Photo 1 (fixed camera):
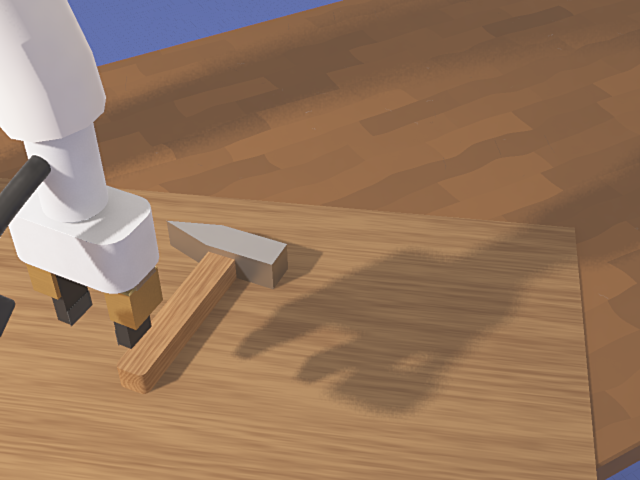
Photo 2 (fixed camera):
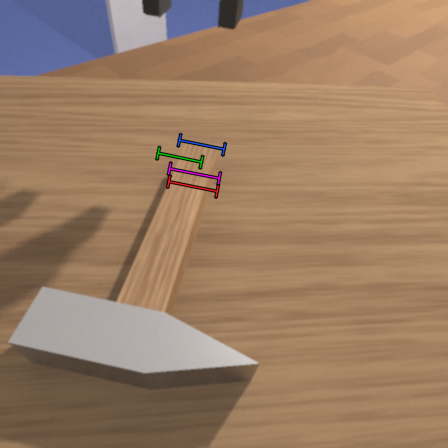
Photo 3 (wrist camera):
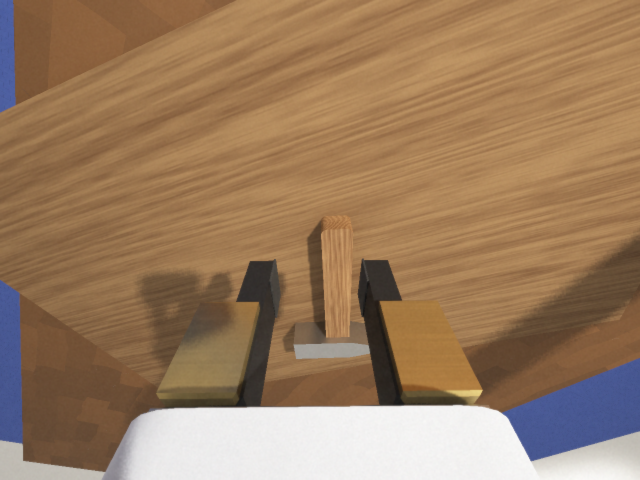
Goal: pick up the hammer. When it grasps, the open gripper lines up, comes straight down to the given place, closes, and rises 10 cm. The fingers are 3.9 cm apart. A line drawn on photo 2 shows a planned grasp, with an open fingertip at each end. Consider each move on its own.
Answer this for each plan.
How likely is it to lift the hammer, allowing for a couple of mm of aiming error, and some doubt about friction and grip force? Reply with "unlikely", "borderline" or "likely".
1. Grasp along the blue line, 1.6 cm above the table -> unlikely
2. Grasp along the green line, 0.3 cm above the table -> unlikely
